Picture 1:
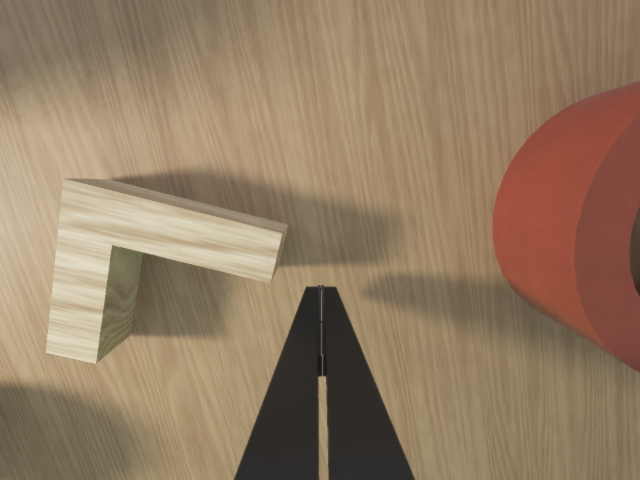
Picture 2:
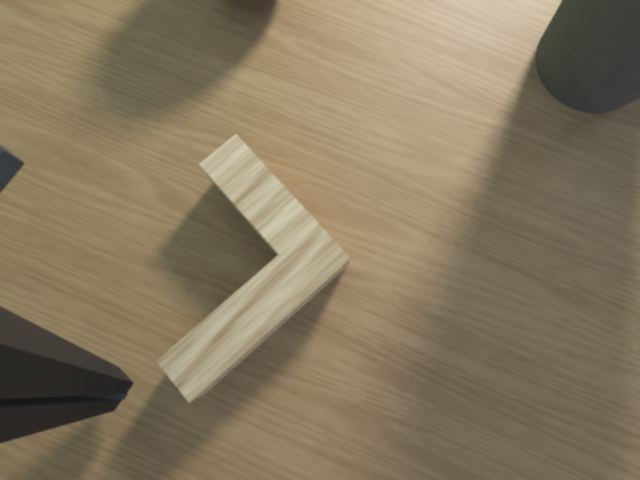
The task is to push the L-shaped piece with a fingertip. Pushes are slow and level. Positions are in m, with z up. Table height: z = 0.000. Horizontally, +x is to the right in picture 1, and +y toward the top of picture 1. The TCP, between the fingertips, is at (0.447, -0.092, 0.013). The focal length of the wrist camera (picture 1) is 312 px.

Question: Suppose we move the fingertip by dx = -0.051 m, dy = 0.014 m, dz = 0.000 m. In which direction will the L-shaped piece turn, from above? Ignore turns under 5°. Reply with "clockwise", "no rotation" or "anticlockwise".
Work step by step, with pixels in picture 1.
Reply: The push goes from (321, 294) to (203, 264).
In picture 1, it goes mostly left.
The center of mass is at (150, 252).
The push's line passes through the center of mass.
Pushing left, through the center of mass, slides it with almost no turn.
Answer: no rotation
